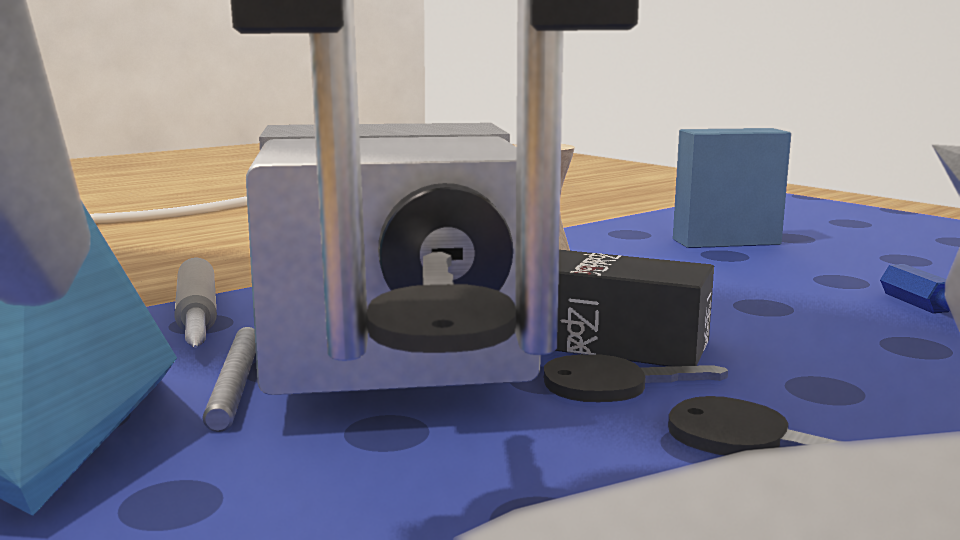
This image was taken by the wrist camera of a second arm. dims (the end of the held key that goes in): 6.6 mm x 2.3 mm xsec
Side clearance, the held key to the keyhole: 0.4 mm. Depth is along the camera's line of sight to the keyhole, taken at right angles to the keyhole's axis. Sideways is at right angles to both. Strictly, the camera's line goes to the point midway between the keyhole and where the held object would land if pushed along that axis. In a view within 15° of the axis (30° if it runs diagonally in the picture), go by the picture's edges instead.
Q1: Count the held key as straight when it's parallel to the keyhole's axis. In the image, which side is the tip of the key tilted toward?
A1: Right

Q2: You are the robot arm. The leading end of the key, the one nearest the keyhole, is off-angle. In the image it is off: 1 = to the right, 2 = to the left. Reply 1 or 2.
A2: 1

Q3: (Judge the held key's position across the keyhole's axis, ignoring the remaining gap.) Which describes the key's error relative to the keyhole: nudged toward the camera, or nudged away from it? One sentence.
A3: It's nudged toward the camera.

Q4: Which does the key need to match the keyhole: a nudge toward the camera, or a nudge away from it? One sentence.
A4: It needs a nudge away from the camera.

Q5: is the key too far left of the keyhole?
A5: yes
